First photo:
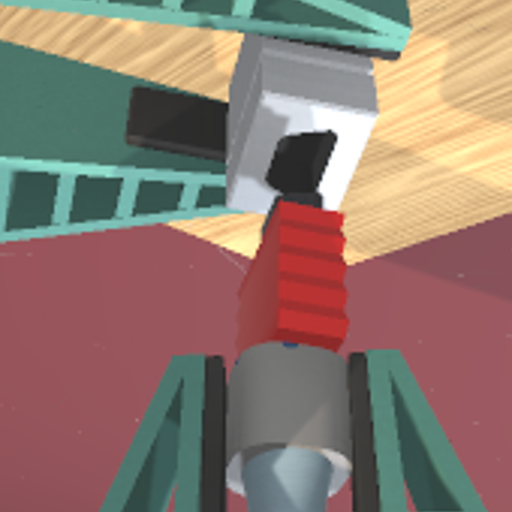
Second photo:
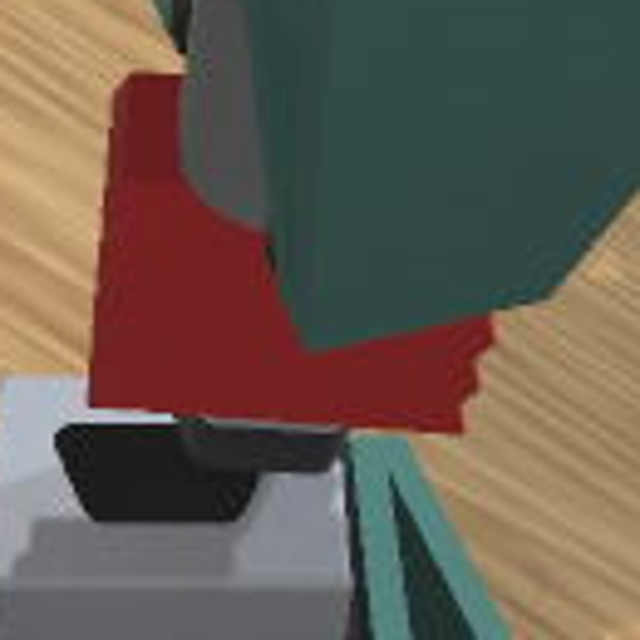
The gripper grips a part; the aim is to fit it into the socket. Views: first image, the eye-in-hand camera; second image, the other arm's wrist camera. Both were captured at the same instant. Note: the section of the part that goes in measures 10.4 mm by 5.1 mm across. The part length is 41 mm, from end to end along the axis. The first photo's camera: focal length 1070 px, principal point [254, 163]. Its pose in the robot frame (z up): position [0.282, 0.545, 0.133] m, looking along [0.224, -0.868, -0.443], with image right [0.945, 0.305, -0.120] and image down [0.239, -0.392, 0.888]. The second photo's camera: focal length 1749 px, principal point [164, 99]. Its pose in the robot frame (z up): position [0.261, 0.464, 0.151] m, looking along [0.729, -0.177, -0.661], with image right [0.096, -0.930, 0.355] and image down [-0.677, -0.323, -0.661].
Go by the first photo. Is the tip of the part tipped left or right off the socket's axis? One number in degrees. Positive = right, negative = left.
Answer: +2

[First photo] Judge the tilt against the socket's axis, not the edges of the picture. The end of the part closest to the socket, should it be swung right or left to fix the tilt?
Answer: It should be swung left.

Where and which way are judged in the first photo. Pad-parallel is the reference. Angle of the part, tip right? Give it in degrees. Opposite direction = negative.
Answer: +2

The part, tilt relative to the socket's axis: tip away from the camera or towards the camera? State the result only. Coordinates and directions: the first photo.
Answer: Towards

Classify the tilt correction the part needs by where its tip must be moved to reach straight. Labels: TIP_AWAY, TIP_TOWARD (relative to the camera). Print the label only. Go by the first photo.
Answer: TIP_AWAY

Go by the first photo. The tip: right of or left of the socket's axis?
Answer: Left

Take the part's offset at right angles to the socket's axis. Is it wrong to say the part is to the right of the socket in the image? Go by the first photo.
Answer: Yes

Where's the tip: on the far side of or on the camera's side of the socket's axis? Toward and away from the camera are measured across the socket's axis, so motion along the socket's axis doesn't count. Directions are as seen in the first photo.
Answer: Far side

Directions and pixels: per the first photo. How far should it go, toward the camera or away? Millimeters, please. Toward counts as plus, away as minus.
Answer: +4.7 mm
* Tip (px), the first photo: [288, 215]
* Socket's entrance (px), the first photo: [298, 164]
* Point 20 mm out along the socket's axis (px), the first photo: [304, 304]
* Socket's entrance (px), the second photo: [164, 472]
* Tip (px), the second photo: [261, 431]
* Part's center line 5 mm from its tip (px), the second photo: [273, 369]
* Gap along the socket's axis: 3.4 mm
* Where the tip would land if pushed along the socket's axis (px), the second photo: [258, 471]
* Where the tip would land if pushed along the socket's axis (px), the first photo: [288, 194]
